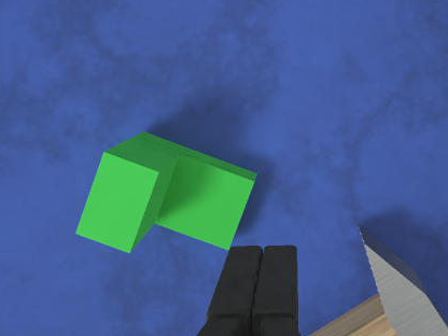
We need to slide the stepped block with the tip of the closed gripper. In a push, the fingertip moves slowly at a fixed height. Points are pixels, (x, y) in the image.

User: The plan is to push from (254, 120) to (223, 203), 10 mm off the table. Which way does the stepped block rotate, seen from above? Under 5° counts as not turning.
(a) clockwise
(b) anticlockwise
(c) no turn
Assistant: a
